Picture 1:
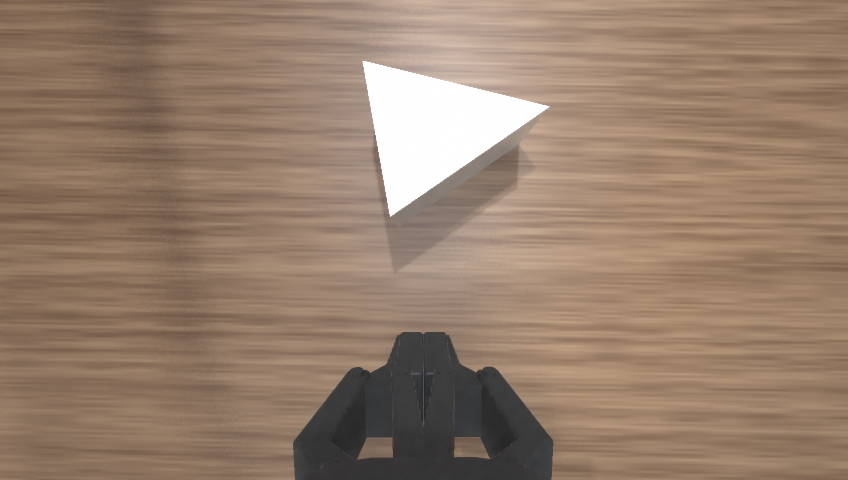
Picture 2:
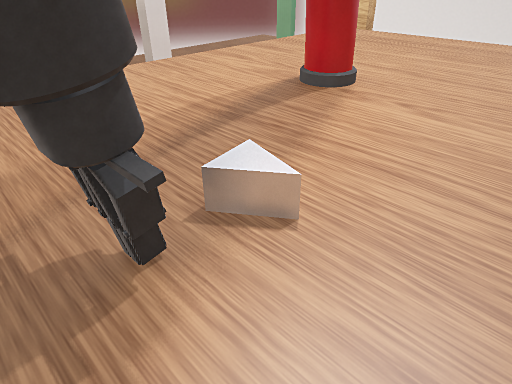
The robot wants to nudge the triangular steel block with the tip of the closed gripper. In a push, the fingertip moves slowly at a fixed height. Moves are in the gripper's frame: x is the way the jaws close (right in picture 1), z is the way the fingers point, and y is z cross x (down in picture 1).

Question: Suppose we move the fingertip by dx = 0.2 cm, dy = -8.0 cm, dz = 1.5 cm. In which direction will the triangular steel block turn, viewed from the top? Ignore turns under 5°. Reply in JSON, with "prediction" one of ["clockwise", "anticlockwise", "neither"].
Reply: {"prediction": "clockwise"}

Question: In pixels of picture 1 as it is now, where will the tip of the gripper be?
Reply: [427, 174]

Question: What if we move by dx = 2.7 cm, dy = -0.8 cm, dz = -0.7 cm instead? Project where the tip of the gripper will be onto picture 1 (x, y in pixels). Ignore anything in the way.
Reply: [486, 342]
